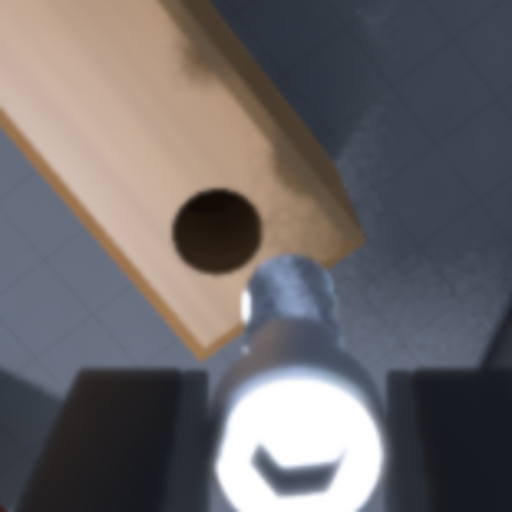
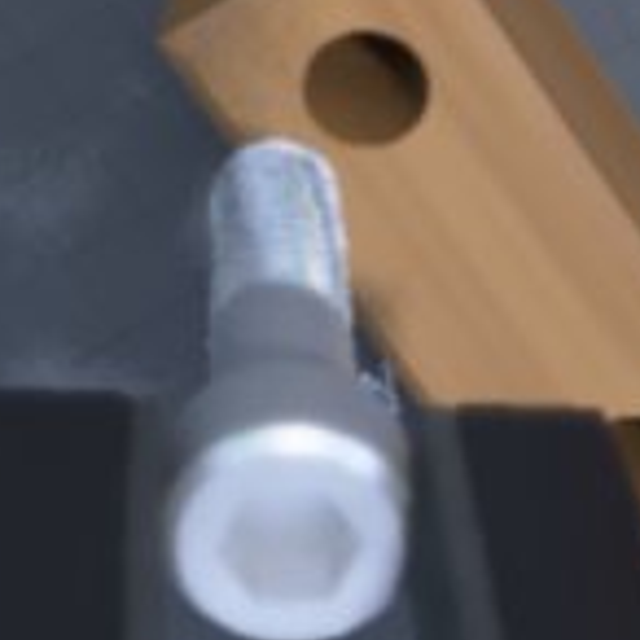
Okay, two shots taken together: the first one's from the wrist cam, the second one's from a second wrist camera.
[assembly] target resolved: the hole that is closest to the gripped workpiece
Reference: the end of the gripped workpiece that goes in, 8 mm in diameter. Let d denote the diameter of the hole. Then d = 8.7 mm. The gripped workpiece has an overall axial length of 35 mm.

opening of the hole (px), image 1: (217, 232)
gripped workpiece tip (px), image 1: (290, 295)
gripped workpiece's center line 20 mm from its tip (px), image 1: (294, 378)
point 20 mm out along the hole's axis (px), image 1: (230, 305)
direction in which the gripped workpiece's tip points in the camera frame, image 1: [-0.02, -0.33, 0.94]
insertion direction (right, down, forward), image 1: [-0.10, -0.36, 0.93]
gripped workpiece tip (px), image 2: (274, 195)
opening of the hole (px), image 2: (365, 89)
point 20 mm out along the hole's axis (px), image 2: (359, 224)
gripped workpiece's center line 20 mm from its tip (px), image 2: (282, 375)
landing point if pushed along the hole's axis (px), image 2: (288, 81)
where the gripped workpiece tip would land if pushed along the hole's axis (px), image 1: (273, 232)
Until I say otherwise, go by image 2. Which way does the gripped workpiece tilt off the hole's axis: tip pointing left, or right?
left
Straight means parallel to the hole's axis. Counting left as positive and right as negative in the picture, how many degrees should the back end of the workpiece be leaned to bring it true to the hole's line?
4°
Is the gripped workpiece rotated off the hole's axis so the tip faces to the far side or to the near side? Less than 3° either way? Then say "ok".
ok
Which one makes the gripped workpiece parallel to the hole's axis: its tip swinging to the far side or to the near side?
far side
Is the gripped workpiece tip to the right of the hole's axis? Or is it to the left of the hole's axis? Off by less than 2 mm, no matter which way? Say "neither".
left
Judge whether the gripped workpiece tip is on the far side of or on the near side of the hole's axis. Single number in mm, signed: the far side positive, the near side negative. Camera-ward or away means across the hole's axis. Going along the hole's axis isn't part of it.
0
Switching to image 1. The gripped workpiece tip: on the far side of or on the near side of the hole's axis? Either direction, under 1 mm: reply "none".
far side
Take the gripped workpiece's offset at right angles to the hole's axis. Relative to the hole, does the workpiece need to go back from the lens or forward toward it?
Forward toward the lens, 1 mm.
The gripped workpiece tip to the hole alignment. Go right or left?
left
